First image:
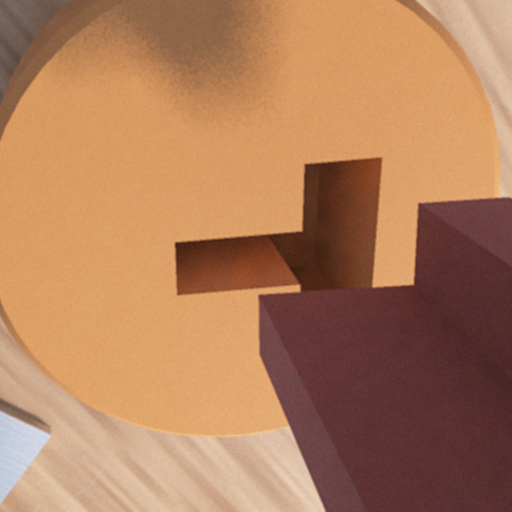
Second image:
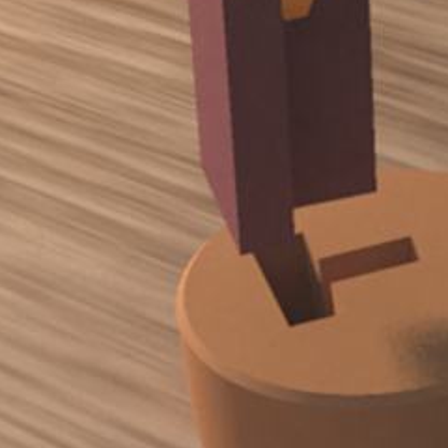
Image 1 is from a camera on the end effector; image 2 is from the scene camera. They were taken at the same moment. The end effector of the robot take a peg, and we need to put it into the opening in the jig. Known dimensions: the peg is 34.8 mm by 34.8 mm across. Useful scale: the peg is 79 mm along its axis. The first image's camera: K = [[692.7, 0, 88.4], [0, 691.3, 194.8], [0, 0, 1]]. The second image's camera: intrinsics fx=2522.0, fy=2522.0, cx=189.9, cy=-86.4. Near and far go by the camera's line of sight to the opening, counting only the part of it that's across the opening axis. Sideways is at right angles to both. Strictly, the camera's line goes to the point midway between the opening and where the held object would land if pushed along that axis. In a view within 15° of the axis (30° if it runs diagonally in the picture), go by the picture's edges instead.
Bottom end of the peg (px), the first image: (377, 317)
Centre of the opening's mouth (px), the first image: (275, 260)
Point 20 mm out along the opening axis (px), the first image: (313, 319)
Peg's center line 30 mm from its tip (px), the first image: (483, 444)
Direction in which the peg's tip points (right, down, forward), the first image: [0.02, -0.28, 0.96]
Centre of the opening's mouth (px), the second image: (343, 266)
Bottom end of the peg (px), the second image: (295, 194)
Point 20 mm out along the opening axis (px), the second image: (333, 191)
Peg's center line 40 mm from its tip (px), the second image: (287, 43)
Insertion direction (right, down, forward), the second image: [0.14, 0.89, 0.43]
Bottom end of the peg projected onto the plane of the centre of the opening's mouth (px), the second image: (307, 277)
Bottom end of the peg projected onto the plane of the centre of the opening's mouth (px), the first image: (325, 252)
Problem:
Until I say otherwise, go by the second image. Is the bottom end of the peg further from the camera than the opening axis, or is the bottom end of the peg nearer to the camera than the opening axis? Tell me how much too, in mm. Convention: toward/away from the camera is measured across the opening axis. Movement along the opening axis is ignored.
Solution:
Nearer, 3 mm
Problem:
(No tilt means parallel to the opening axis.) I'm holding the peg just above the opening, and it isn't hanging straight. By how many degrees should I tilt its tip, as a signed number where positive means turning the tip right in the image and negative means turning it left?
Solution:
4°
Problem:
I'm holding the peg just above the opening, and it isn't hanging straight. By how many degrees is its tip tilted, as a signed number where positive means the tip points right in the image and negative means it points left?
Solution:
-4°
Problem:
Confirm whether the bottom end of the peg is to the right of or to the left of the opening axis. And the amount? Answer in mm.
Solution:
Left, 8 mm
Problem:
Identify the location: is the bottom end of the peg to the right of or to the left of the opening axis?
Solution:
Left
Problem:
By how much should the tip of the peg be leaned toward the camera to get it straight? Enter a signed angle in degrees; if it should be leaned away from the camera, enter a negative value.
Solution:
4°
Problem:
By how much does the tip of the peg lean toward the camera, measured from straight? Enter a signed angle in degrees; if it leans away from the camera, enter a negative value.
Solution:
-4°
